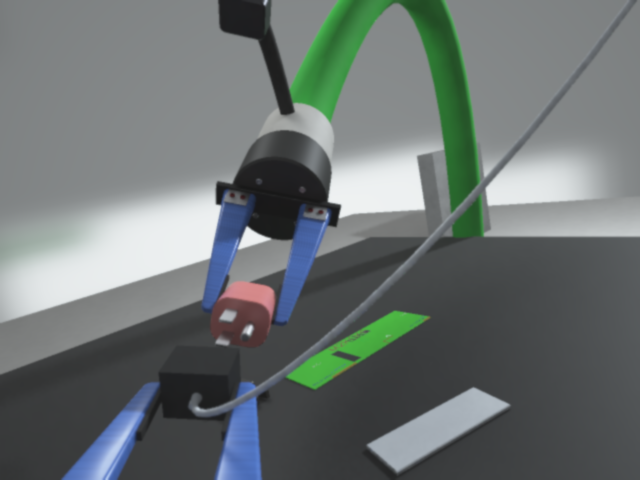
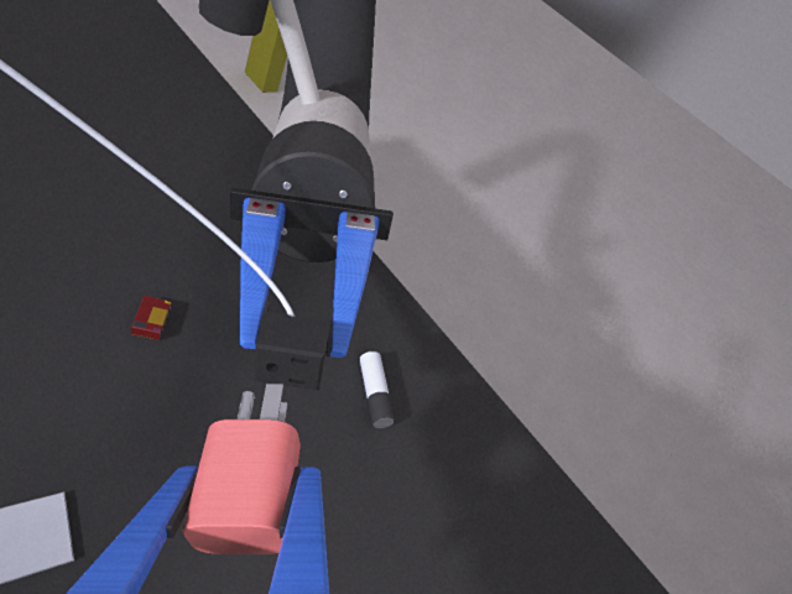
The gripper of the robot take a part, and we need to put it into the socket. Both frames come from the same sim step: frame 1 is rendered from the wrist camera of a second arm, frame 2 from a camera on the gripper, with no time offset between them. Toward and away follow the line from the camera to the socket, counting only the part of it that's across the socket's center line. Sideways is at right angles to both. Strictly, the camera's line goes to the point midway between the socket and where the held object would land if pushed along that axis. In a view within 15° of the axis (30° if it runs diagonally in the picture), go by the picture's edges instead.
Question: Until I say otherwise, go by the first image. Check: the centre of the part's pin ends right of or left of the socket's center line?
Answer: Right
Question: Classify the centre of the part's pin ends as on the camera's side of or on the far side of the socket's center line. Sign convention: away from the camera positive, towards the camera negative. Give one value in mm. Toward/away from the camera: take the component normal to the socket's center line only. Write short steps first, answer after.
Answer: The first image: leading end at [233, 335], socket at [212, 366]
The second image: leading end at [264, 393], socket at [286, 369]
Let g be the gap along the axis, d the offset away from the first image's camera, and s the offset to the right in the first image
s ≈ 2.6 mm
In the first image it looks 17.5 mm out along the axis: 0.6 g - 0.8 d + 0.01 s = 17.5
In the second image it looks 10.8 mm out along the axis: 0.73 g + 0.59 d + 0.35 s = 10.8
Solving: g = 19.4 mm, d = -7.3 mm
Answer: -7.3
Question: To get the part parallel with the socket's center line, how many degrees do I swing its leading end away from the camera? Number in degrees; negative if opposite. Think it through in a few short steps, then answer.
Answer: Leading end at [233, 335]
50 mm back along its center line: [249, 305]
If it were straight, that would be at [252, 293]
The difference has a component of 12.1 px away from the camera
At about 1.47 px/mm, that's 12.1 / 1.47 = 8.2 mm
Its tail end leans asin(8.2 / 50) = 9° that way, so its leading end points towards the camera
Answer: +9
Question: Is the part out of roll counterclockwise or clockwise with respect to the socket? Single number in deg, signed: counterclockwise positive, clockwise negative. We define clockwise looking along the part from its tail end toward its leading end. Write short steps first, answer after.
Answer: Across its leading end, its midline runs from [217, 332] to [249, 338]
Matched to the socket, that would run from [216, 335] to [249, 335]
So it's rolled about 10° counterclockwise
Answer: +10
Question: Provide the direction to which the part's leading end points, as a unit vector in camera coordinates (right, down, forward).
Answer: [0.00, 0.15, -0.99]
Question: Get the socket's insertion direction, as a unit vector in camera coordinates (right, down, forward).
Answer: [-0.05, 0.30, -0.95]
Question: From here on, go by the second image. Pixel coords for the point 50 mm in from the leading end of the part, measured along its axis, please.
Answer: [239, 524]
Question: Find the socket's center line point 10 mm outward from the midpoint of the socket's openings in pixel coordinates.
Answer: [281, 387]
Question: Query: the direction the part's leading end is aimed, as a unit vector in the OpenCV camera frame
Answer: [0.00, -0.73, 0.68]
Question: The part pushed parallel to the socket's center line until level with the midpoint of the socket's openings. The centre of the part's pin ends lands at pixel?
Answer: [273, 358]
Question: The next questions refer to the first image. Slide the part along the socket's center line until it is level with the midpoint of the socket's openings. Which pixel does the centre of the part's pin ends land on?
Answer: [223, 357]
